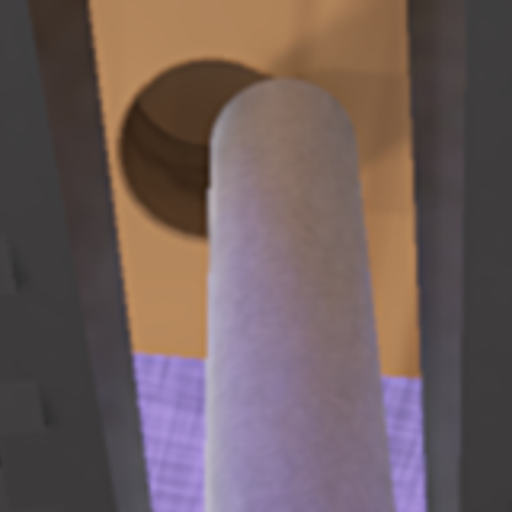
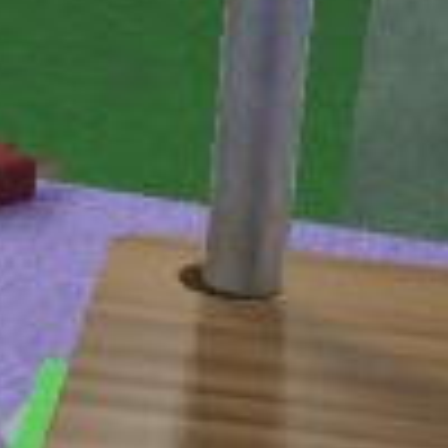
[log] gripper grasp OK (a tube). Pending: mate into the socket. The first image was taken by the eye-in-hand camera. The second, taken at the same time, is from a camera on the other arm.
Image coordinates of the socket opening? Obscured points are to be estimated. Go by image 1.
(213, 153)
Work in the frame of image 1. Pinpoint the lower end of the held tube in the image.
(283, 149)
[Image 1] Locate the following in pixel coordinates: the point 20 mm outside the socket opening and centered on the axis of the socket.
(215, 294)
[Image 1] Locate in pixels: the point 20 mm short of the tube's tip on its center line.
(290, 301)
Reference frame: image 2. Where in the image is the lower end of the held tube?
(243, 280)
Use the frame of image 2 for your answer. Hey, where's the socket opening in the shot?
(230, 280)
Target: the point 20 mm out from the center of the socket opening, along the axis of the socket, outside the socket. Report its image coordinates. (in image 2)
(249, 122)
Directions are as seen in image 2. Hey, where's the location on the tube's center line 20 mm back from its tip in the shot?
(258, 117)
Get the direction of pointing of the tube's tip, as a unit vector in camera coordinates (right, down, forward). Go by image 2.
[-0.04, 0.92, 0.38]
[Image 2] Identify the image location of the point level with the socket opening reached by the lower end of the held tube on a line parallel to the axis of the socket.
(241, 295)
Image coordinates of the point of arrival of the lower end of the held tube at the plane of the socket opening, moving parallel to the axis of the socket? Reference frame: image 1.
(282, 137)
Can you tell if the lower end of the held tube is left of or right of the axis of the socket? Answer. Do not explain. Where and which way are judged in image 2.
right
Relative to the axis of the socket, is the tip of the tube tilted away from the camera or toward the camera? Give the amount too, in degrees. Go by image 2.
1° toward
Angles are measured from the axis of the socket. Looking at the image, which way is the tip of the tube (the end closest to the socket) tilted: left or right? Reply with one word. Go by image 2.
right
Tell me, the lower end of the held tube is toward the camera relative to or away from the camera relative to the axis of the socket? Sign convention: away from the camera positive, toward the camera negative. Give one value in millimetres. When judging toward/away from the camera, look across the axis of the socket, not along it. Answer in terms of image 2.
-5
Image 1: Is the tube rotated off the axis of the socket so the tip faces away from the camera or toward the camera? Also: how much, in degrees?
2° toward
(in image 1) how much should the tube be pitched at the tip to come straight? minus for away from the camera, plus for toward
-2°
